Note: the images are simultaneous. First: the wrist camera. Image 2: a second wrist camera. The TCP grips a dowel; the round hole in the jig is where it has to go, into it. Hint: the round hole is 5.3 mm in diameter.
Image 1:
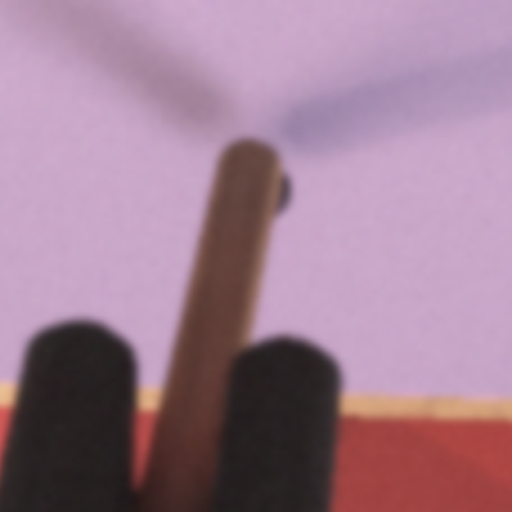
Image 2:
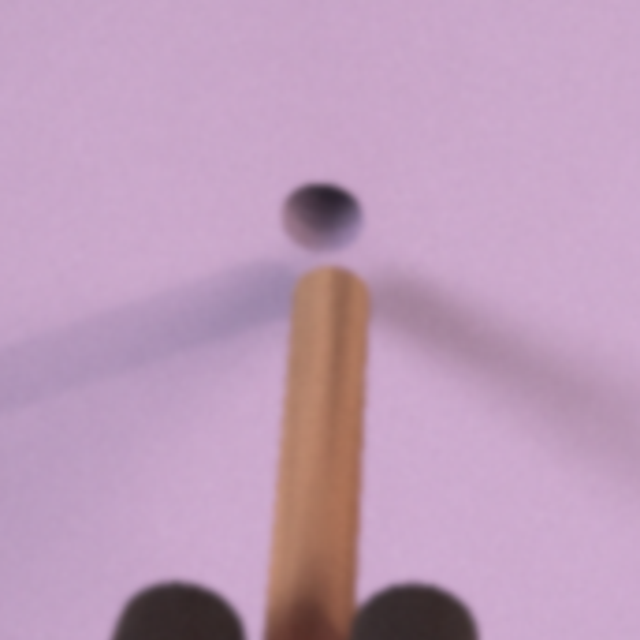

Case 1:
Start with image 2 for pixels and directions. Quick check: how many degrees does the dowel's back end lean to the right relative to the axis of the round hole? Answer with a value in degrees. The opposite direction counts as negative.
1

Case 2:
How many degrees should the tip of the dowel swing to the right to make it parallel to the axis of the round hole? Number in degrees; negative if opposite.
1

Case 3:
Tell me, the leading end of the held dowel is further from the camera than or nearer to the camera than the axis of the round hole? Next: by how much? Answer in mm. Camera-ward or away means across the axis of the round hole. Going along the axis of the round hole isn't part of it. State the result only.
Further, 4 mm

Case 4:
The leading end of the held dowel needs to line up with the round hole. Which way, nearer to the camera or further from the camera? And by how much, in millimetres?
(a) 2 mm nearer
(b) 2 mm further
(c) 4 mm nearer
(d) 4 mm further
c

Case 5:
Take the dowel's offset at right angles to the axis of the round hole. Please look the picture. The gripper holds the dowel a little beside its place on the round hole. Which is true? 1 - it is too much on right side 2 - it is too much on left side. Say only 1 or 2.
1

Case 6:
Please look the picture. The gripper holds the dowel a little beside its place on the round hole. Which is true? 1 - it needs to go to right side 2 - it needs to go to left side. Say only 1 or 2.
2
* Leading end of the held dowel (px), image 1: x=249, y=168
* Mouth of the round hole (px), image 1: x=257, y=191
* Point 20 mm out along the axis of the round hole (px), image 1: x=229, y=360
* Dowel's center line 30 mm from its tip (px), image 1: x=193, y=431
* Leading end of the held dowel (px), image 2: x=331, y=297
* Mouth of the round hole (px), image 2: x=322, y=218
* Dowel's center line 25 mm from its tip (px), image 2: x=312, y=592
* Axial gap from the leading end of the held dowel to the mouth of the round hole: 3 mm
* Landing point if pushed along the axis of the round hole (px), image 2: x=334, y=267
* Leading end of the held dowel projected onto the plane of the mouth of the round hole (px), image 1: x=253, y=145

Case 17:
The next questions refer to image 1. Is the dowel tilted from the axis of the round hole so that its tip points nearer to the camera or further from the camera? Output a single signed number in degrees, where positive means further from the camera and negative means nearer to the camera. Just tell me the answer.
1
